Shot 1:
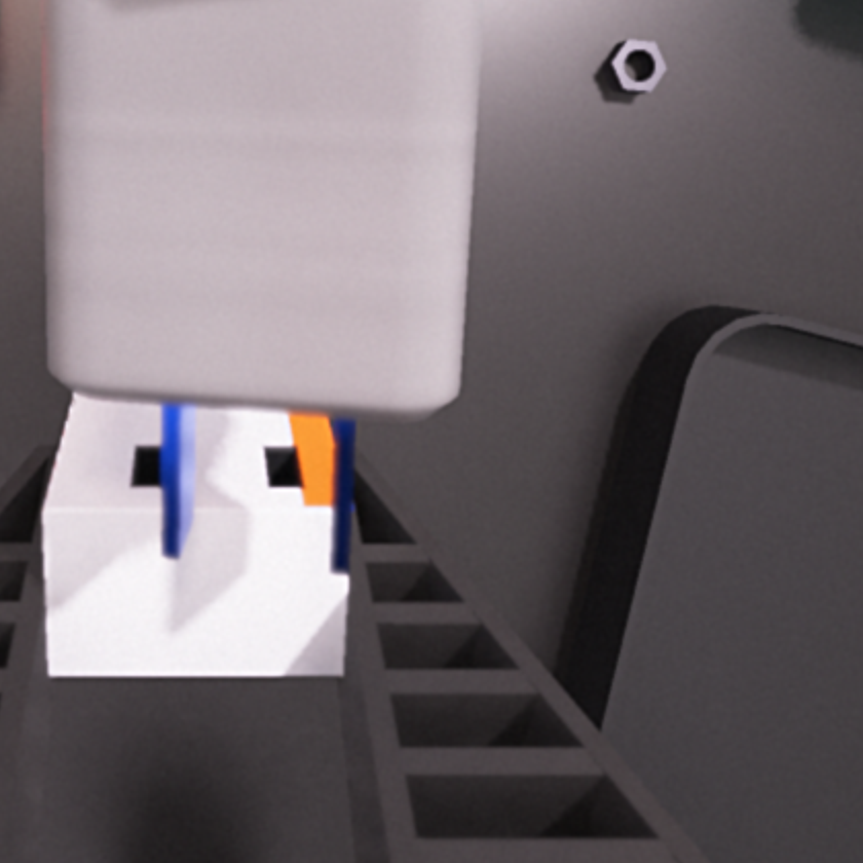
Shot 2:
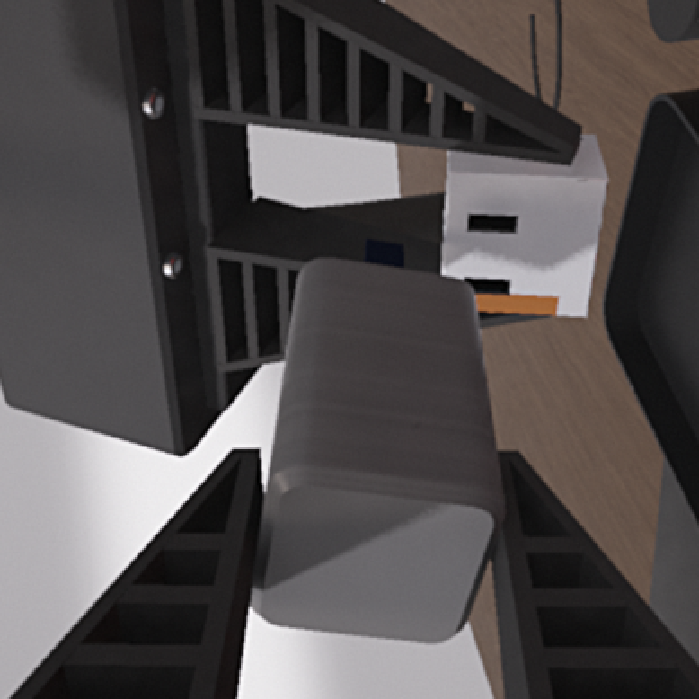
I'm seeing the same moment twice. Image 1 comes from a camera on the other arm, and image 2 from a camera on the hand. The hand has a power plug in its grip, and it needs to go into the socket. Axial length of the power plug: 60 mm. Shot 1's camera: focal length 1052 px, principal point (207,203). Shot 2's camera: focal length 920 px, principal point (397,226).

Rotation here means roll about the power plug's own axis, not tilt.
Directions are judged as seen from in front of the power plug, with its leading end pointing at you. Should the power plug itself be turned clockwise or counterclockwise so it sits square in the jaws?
clockwise
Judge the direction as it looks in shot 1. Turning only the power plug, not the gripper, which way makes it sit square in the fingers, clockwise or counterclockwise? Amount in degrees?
counterclockwise, 9°
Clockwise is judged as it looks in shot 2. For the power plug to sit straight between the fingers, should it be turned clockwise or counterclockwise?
counterclockwise
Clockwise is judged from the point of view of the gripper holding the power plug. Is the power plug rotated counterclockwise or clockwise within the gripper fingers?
clockwise
